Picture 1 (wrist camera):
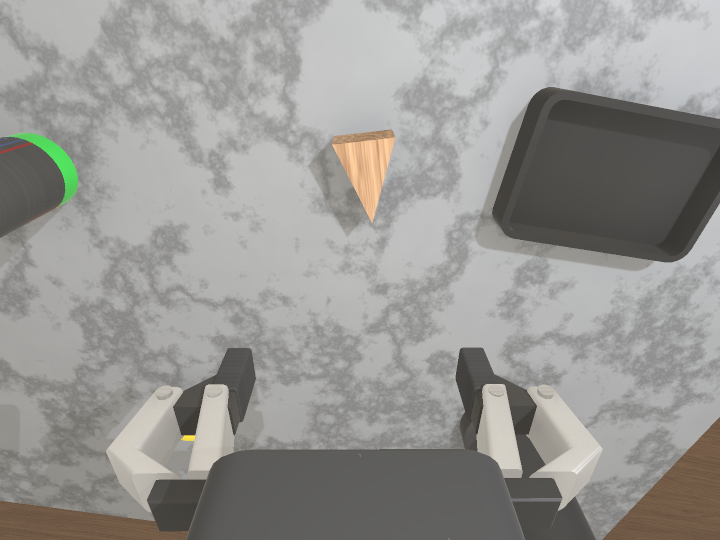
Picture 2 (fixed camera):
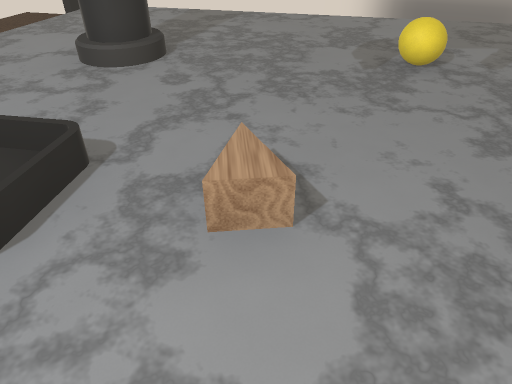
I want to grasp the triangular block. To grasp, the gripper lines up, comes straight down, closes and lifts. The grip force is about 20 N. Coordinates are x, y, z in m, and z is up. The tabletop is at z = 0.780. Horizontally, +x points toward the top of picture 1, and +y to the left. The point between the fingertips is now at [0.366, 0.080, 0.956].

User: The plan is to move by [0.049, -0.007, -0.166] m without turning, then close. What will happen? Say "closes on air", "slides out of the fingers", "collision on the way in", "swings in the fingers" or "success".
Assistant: success
